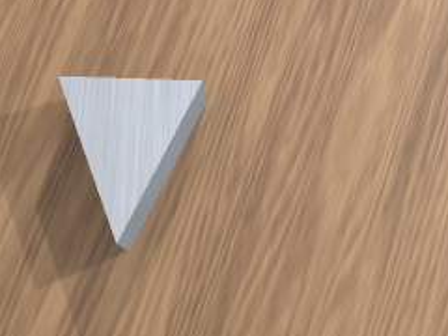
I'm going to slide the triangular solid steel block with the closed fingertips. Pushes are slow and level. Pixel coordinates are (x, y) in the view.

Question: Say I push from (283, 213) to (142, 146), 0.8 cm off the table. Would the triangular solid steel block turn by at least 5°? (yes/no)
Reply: no
